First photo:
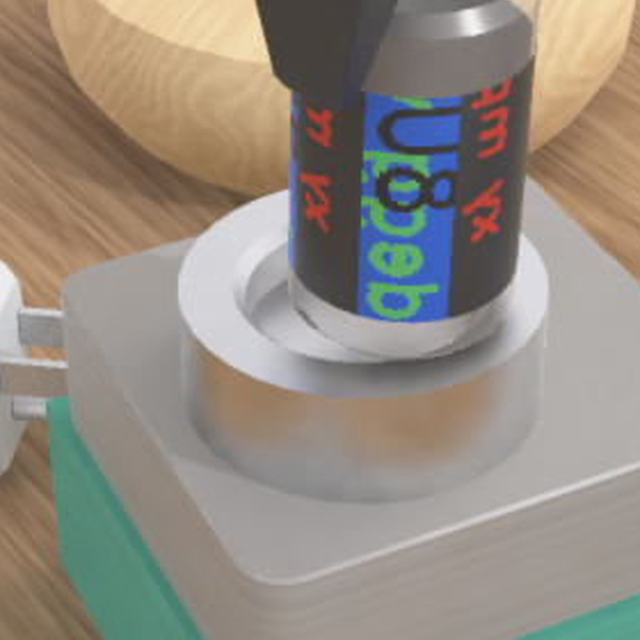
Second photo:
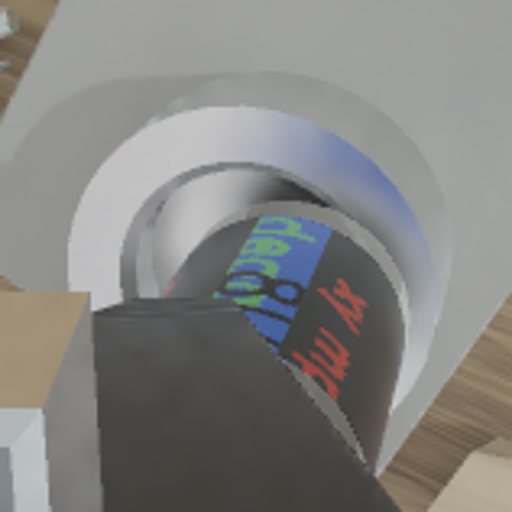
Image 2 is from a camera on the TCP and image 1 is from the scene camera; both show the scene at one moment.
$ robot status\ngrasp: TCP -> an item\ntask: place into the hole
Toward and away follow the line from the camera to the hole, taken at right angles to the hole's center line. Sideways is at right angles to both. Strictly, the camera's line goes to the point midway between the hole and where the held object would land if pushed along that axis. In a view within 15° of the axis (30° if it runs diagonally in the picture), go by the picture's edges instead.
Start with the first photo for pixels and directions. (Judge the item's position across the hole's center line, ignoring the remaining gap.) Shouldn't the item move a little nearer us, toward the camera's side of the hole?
No
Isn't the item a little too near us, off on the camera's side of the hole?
Yes
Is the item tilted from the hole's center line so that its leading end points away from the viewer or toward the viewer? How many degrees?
away, 1°
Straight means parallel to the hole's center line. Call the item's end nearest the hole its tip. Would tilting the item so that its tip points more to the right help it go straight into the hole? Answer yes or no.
yes
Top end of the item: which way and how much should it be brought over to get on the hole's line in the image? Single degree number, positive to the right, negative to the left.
-2°
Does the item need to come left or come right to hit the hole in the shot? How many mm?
Left, 5 mm
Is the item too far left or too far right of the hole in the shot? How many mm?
Right, 5 mm
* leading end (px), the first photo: [400, 298]
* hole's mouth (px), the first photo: [362, 282]
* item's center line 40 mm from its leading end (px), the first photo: [415, 19]
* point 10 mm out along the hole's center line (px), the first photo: [363, 216]
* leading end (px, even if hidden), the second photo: [296, 303]
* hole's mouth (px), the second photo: [247, 289]
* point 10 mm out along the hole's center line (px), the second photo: [224, 324]
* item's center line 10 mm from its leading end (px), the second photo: [279, 340]
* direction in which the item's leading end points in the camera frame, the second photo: [0.17, -0.28, 0.94]
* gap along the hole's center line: 1 mm
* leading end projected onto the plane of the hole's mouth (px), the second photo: [297, 301]
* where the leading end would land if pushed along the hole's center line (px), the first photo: [400, 302]
